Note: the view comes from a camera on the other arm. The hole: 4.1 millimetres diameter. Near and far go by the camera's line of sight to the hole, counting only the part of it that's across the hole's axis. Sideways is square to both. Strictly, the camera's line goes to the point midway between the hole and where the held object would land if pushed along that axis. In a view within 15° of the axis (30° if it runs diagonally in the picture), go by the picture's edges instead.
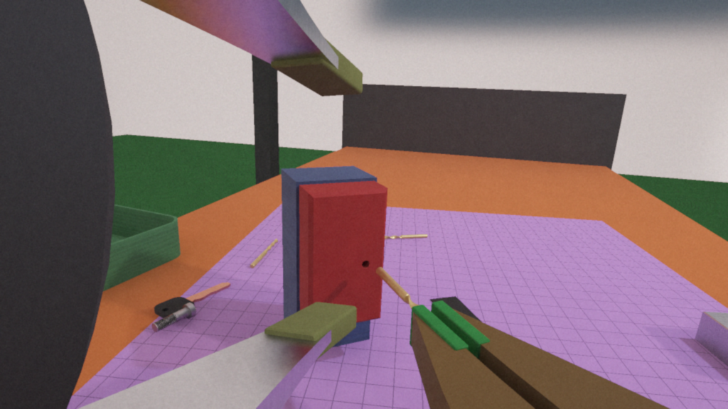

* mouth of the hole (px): (365, 264)
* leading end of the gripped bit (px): (379, 270)
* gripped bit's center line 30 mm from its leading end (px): (410, 301)
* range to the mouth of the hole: 21.7 cm
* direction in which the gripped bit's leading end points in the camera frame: [-0.40, -0.31, 0.86]
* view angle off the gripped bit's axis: 38°
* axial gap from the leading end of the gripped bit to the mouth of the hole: 14 mm
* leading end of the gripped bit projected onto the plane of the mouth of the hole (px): (367, 259)
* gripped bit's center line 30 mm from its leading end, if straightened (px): (409, 299)
